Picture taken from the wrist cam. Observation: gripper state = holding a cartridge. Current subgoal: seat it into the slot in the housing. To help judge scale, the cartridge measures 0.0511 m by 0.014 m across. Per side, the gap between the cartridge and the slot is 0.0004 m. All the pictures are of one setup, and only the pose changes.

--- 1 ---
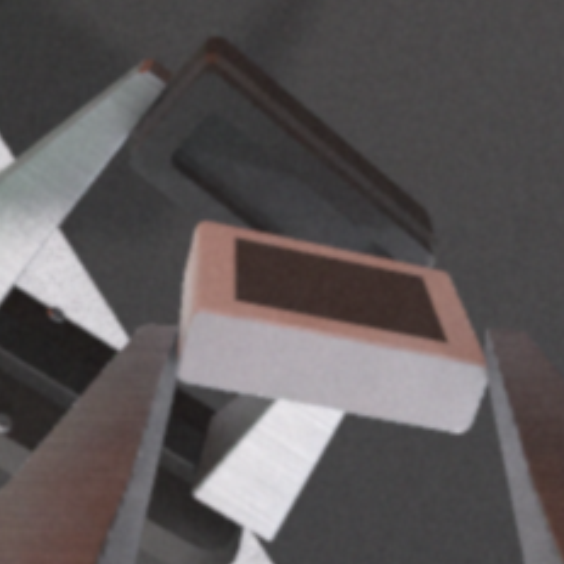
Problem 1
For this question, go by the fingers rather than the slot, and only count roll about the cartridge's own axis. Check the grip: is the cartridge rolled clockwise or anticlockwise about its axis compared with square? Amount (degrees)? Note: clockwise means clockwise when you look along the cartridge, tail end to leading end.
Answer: 15° clockwise
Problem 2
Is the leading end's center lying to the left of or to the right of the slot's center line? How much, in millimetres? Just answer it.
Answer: 6.1 mm right

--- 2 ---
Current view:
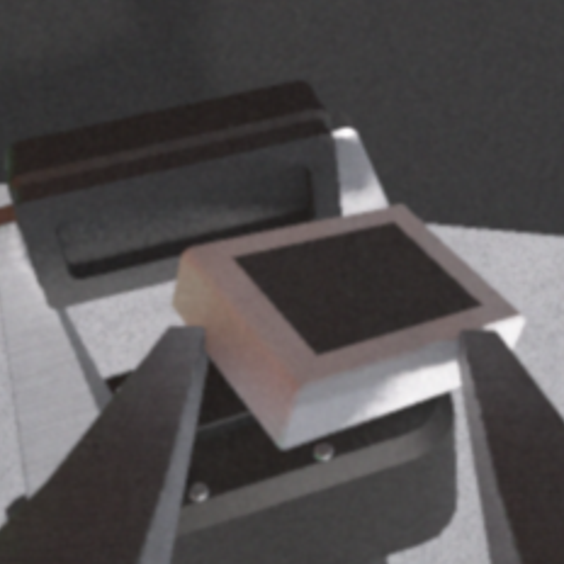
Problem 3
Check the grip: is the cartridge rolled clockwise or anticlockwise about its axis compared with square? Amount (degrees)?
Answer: 17° clockwise
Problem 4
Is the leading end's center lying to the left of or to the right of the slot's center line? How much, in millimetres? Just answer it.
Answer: 16.7 mm right

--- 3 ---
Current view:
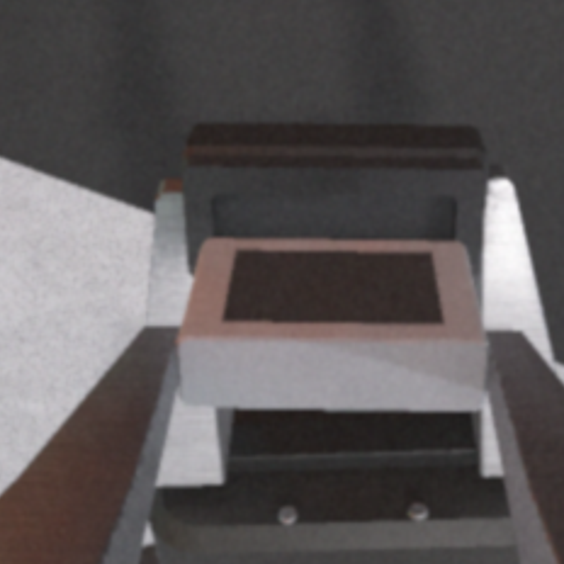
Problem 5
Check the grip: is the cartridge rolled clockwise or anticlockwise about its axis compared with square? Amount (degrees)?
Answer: 0°
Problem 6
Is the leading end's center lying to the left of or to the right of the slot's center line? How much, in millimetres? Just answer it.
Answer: 0.0 mm
